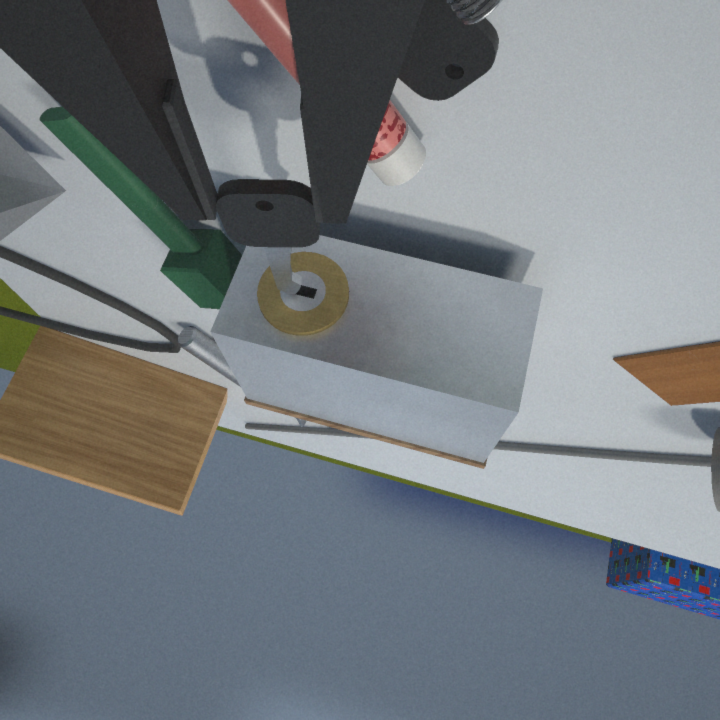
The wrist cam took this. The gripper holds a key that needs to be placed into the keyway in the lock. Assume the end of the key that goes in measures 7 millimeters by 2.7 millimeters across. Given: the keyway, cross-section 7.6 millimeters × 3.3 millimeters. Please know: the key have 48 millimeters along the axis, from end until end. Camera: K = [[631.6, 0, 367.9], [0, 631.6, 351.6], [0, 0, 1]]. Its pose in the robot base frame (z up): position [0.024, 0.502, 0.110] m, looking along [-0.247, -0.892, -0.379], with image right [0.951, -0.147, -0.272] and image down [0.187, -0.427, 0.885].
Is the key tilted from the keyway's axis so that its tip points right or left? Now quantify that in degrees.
1° right
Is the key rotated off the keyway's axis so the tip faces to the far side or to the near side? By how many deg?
2° to the far side
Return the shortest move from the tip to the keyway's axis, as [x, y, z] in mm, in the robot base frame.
[2.8, -0.4, -1.1]
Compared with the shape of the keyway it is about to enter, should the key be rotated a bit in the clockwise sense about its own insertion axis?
Yes
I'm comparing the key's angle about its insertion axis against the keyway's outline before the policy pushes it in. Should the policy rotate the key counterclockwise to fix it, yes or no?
No.
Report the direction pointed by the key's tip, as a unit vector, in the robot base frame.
[-0.14, -0.99, -0.04]
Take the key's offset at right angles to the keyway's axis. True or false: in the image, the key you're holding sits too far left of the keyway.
True
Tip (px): (292, 289)
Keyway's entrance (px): (302, 290)
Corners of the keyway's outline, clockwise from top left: (292, 282), (317, 289), (313, 299), (288, 292)
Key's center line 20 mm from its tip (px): (281, 254)
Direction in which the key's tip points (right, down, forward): [0.02, 0.36, 0.93]
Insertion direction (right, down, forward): [0.01, 0.40, 0.92]
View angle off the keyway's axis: 29°
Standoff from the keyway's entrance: 1.3 mm
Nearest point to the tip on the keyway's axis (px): (302, 288)
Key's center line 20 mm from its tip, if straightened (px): (282, 251)
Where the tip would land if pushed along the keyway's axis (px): (292, 291)
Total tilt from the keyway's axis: 2°
